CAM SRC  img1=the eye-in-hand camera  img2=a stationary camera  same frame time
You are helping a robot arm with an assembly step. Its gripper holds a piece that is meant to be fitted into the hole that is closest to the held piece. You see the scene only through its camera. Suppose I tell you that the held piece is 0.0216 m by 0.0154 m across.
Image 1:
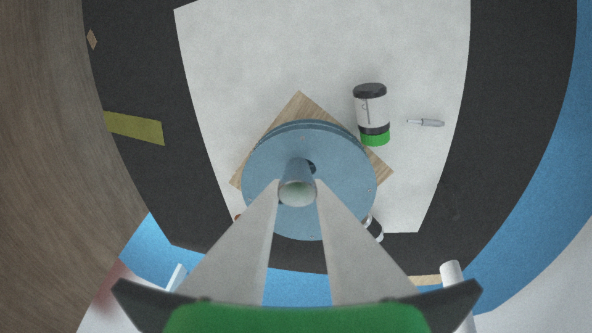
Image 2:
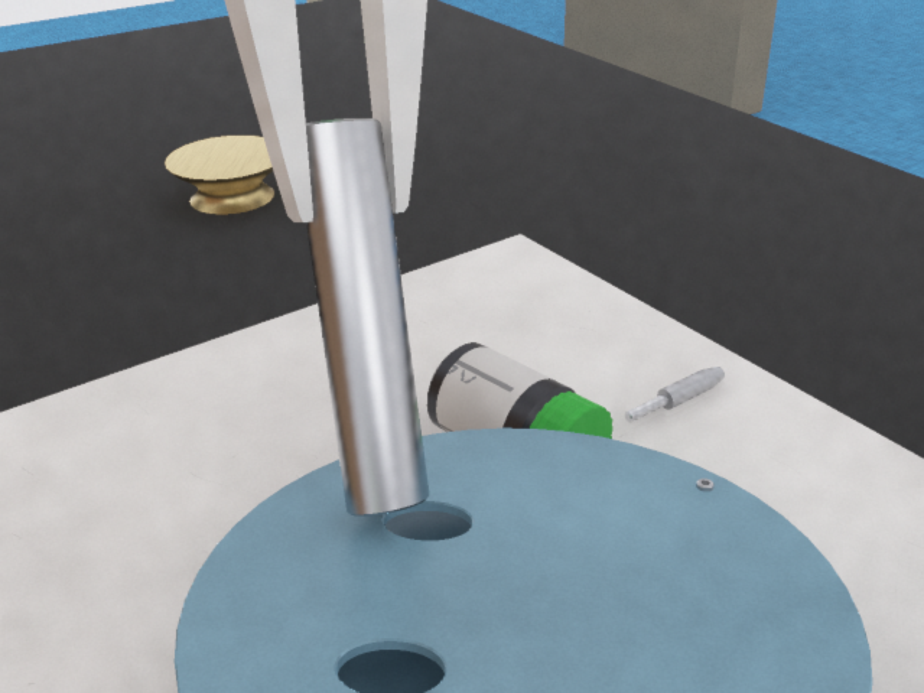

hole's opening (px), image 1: (306, 167)
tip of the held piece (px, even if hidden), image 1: (297, 164)
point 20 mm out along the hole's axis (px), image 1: (305, 178)
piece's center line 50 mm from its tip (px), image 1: (297, 176)
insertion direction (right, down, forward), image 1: [0.08, -0.50, 0.86]
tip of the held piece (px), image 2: (388, 505)
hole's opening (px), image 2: (428, 520)
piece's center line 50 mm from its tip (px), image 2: (361, 303)
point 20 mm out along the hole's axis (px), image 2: (426, 450)
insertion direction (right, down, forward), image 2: [0.01, 0.91, 0.42]
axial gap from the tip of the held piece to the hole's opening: 4.7 mm
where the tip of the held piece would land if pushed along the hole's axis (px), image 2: (389, 520)
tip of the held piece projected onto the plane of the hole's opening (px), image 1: (297, 162)
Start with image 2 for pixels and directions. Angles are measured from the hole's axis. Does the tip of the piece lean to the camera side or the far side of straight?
It leans to the camera side, by 19°.
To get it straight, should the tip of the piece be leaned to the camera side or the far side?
Lean it 19° to the far side.
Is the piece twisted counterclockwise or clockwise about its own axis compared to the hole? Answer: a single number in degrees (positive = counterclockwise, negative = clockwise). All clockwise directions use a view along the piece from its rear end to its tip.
39
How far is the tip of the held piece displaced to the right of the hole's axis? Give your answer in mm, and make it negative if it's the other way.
-9.5
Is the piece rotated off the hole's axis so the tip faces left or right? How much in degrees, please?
right, 5 degrees
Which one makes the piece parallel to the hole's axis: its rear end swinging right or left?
right
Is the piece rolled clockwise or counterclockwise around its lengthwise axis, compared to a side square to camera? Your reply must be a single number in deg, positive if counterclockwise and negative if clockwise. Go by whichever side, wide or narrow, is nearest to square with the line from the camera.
24
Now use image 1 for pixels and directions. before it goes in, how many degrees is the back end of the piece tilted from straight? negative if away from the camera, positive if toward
+20°
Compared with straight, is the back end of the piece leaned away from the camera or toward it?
Toward the camera
